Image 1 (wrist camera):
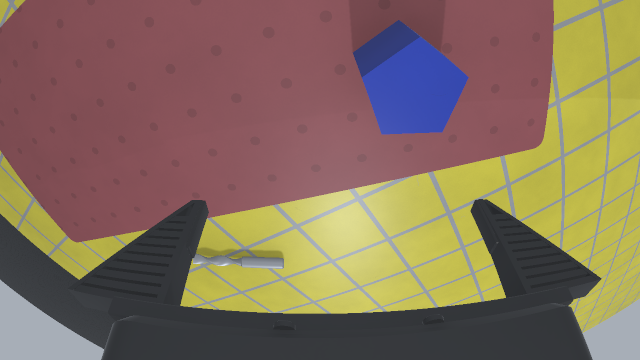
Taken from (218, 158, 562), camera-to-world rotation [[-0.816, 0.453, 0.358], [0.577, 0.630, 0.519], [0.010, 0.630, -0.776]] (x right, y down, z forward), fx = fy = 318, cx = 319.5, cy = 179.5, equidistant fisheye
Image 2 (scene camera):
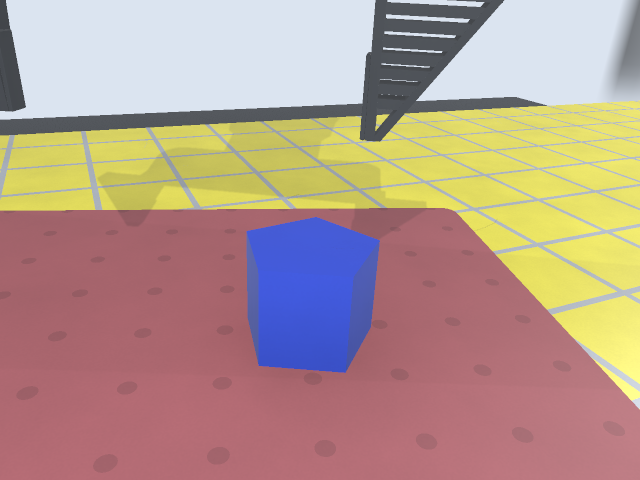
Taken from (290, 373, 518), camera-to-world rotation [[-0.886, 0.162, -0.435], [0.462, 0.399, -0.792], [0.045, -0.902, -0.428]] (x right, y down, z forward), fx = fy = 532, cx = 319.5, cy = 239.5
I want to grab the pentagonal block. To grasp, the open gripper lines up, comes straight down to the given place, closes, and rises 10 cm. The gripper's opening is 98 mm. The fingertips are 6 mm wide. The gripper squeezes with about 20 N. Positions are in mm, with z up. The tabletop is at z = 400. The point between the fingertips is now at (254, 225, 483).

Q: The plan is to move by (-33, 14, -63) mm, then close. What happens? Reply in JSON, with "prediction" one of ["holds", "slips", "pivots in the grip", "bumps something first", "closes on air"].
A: {"prediction": "holds"}
